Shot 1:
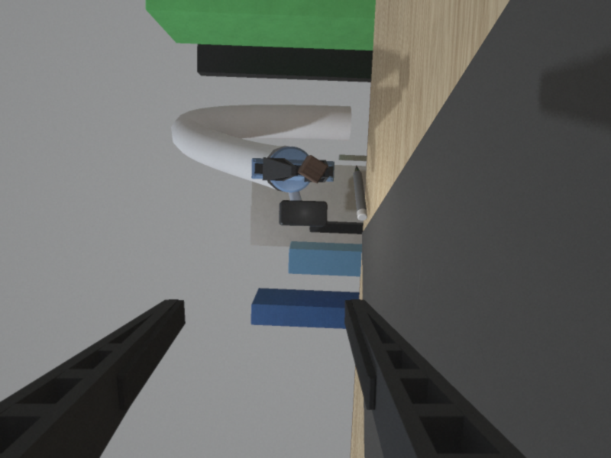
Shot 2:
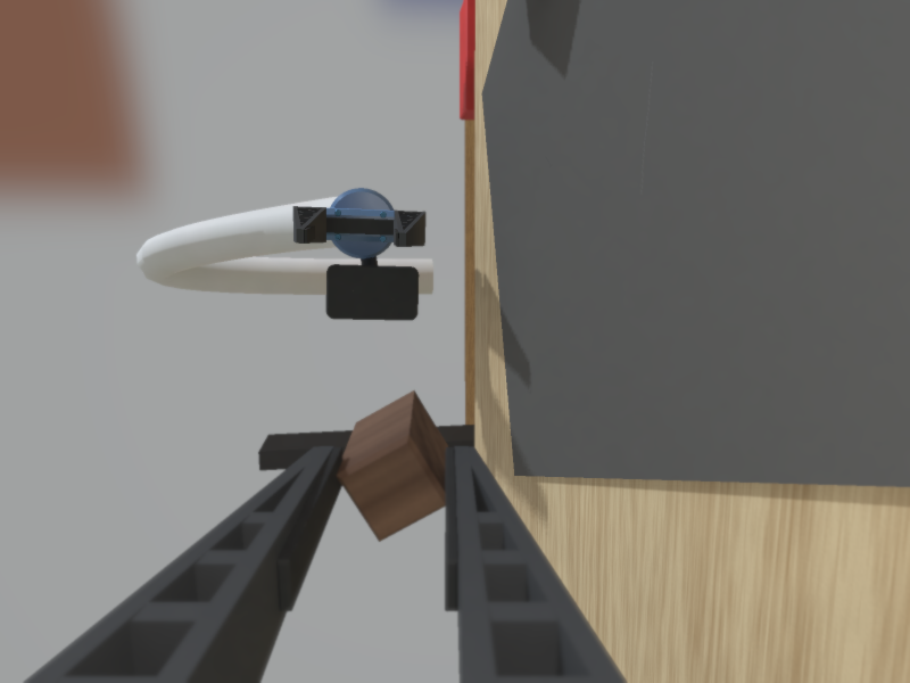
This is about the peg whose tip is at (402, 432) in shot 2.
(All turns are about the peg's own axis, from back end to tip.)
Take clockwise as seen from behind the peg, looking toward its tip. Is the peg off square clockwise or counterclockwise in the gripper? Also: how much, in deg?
30 deg counterclockwise
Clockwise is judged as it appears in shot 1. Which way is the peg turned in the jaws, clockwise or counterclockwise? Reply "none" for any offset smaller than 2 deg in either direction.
clockwise
